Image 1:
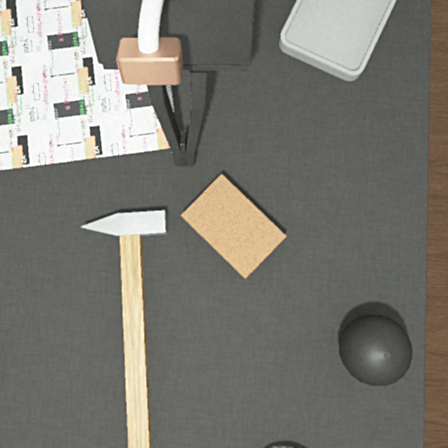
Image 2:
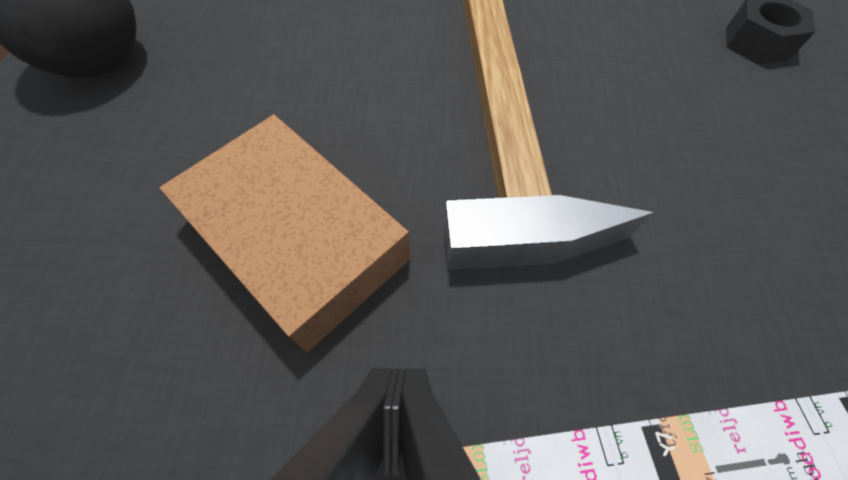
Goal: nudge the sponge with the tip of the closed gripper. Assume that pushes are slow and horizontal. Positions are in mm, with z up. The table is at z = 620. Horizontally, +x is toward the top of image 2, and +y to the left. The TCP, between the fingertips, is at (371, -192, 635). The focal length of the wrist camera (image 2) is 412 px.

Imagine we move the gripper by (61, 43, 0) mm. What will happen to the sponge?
It slides along with almost no turn.
